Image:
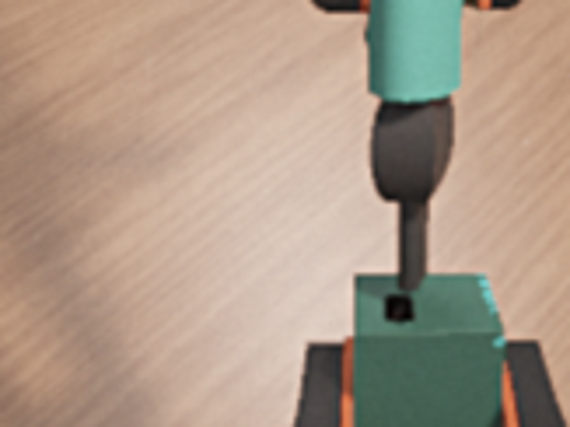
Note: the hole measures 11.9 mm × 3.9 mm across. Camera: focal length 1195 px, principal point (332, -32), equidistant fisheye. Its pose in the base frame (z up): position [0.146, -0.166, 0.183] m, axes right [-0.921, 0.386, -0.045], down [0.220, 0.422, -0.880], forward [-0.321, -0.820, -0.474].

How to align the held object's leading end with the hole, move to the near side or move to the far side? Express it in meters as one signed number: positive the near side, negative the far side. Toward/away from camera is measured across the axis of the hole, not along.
0.0050
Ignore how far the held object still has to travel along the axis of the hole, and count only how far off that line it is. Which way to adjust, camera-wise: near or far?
Near.
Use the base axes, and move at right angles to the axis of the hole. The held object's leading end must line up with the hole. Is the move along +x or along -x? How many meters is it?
0.0037 m +x
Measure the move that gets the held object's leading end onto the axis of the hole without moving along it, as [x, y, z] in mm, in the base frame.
[3.7, 3.3, 2.2]
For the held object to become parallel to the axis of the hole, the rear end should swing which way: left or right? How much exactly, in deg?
0 degrees
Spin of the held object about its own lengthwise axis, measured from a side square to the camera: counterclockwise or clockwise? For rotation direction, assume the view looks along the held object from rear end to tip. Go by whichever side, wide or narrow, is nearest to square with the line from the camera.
clockwise
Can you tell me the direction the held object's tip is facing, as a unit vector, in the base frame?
[0.20, 0.37, -0.91]
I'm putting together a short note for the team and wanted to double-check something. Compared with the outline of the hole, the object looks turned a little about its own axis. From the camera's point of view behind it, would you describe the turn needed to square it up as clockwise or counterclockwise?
Counterclockwise
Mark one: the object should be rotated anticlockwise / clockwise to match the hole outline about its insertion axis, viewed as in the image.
anticlockwise
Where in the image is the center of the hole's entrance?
(398, 308)
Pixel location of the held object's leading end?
(412, 279)
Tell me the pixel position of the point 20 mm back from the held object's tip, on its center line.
(414, 145)
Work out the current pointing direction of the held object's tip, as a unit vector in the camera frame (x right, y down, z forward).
[0.00, 1.00, 0.06]
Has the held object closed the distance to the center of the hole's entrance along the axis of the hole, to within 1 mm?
no
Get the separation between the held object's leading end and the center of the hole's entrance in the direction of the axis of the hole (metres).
0.0026
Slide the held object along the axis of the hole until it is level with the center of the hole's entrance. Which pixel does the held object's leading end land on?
(412, 296)
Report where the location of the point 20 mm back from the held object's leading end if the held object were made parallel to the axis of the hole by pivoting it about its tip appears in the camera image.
(414, 145)
